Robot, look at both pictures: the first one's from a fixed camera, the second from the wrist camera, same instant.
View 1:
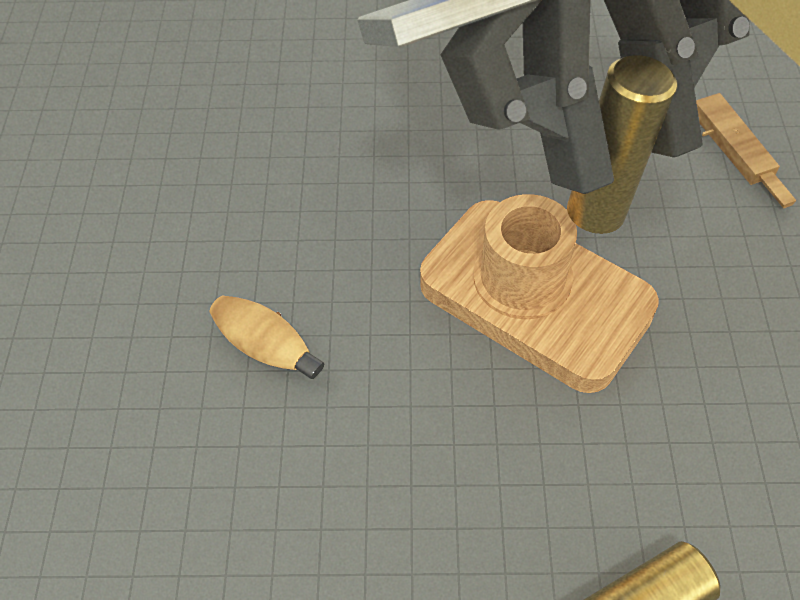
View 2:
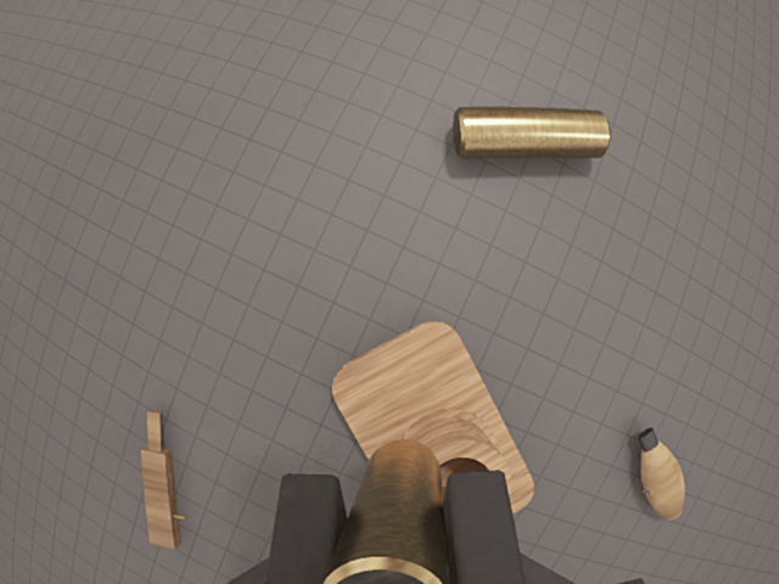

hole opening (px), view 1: [530, 229]
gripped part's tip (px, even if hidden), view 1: [595, 213]
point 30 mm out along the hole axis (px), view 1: [544, 152]
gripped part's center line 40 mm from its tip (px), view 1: [636, 95]
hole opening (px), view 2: [460, 488]
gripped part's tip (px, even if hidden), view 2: [403, 471]
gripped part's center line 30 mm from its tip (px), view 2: [393, 546]
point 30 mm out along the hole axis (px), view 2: [485, 555]
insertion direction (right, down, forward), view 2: [0.00, 0.02, 1.00]
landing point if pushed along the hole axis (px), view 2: [402, 457]
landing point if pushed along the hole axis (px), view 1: [589, 234]

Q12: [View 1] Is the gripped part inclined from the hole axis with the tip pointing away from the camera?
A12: no

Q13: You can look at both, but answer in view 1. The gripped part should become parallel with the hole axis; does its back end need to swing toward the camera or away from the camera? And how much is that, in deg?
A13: toward, 3.1°

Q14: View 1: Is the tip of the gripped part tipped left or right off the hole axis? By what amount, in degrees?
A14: left, 3.2°

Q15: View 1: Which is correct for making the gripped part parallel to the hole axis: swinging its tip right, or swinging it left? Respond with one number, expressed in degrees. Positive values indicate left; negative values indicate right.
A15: -3.2

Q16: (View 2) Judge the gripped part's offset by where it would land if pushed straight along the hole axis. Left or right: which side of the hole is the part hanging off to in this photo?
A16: left

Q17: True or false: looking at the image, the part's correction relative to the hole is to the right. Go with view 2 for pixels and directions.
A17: True
